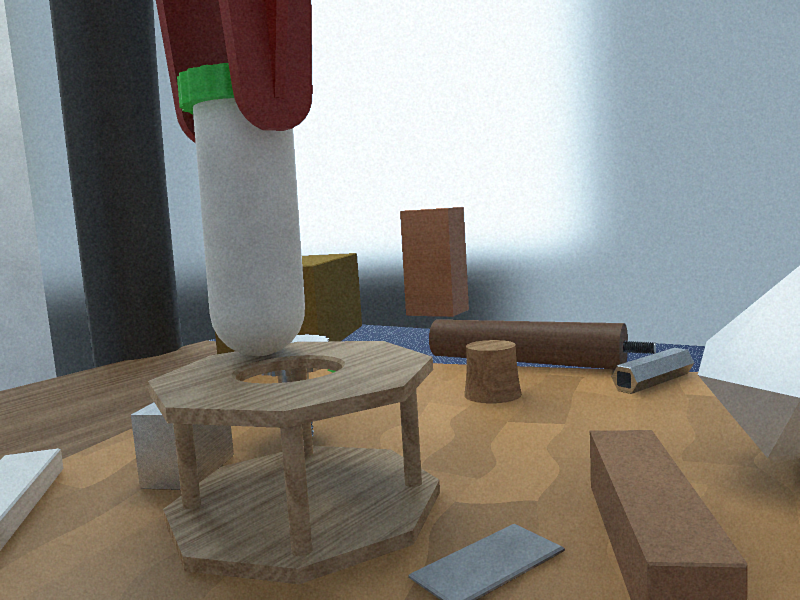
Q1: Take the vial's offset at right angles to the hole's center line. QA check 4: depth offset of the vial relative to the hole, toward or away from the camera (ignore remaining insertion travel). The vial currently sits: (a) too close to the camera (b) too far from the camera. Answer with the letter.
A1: b
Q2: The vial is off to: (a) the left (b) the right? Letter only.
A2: a
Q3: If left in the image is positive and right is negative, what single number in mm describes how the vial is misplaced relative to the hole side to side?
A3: +7.7 mm
